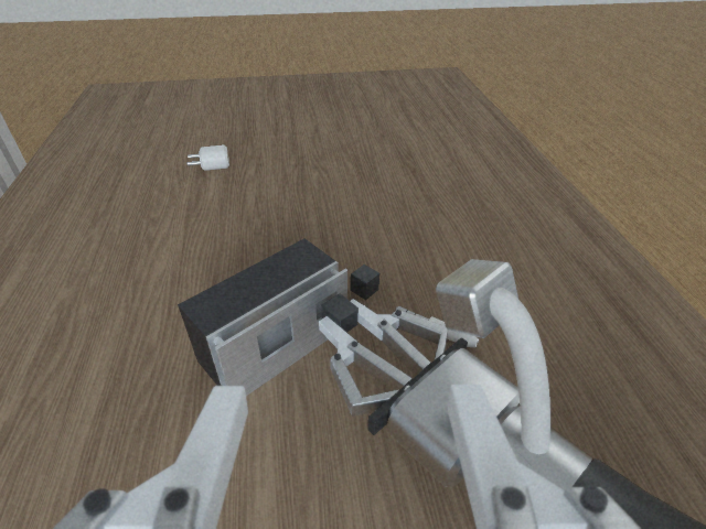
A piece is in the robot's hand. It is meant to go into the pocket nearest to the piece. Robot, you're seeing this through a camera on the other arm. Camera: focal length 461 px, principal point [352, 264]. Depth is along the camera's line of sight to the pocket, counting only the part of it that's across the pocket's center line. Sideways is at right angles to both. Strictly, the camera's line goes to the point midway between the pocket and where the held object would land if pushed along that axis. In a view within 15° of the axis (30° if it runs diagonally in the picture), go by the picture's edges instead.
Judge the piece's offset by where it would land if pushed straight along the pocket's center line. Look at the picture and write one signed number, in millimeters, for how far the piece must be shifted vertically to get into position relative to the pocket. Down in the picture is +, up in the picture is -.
+1.7 mm
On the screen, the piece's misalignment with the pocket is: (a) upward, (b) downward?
(a) upward
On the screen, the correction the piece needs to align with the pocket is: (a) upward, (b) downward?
(b) downward
